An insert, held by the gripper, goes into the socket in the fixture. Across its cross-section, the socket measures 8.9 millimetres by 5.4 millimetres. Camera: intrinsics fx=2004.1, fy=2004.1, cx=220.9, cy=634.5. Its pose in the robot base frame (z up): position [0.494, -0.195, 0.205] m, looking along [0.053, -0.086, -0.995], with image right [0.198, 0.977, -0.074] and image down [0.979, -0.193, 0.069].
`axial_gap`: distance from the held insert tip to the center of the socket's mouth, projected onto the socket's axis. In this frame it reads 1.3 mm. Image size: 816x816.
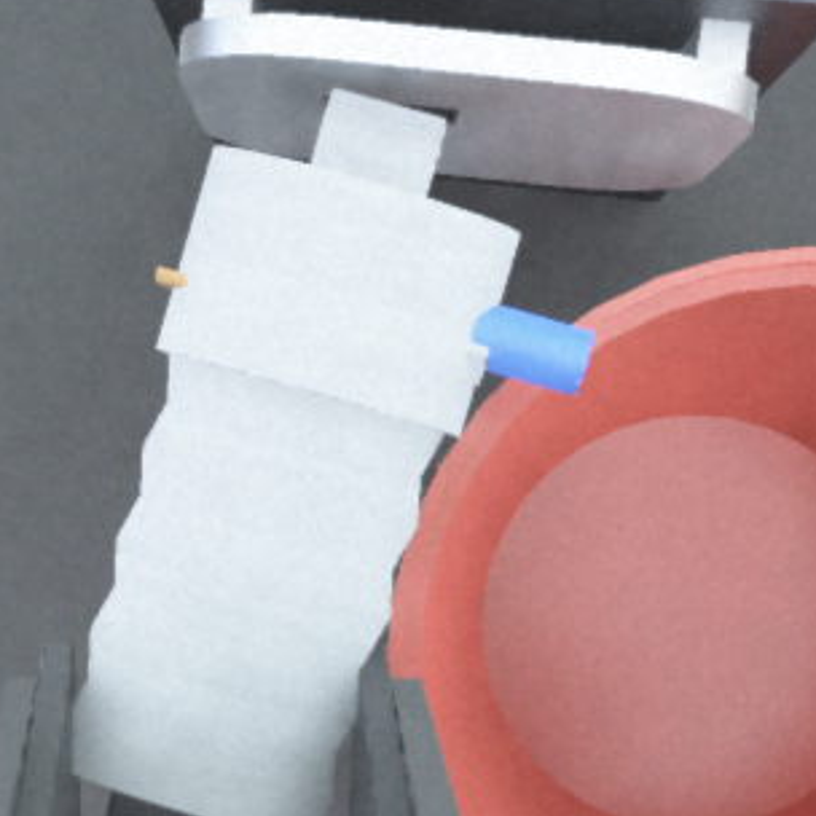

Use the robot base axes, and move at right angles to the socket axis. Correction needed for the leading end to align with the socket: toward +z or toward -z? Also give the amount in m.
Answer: -z, 0.0070 m
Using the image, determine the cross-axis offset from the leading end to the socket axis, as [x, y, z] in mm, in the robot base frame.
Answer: [0.0, 0.0, -7.0]
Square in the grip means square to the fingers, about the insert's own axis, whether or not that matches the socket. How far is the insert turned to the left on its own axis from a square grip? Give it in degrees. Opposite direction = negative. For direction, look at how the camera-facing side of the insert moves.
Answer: 5
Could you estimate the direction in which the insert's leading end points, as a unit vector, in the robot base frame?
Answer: [-0.88, 0.47, -0.01]
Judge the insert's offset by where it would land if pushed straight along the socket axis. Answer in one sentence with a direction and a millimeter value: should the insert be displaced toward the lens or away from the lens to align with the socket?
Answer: It should be displaced 7.0 mm away from the lens.
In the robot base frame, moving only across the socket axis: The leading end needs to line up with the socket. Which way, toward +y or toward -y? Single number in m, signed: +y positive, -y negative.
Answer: 0.0000
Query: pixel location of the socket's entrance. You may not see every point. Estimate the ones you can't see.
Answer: (390, 110)
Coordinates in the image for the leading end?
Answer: (390, 109)
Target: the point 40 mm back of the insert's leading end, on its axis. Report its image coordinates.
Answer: (221, 685)
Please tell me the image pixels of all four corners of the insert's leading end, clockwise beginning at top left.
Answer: (332, 87), (448, 119), (445, 131), (334, 100)
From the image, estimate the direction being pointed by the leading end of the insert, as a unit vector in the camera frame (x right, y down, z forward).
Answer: [0.28, -0.96, -0.08]
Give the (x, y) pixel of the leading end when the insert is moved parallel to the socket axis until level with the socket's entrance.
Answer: (392, 90)
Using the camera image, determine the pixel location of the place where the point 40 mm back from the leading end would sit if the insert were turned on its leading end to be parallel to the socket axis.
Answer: (318, 705)
